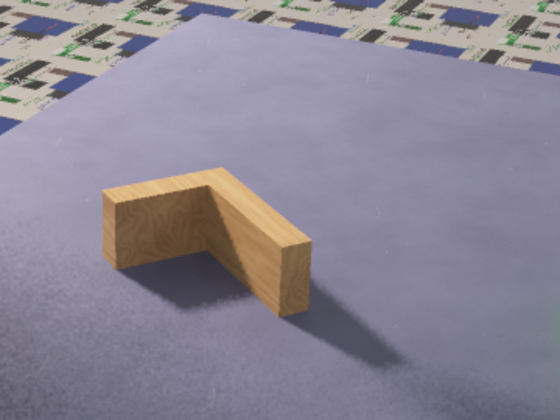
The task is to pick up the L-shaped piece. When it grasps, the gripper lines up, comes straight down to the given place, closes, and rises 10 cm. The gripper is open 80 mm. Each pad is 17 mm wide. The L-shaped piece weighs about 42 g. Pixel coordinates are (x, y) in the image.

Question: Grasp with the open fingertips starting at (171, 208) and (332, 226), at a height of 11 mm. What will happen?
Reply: A finger catches its edge, and pushes it aside.
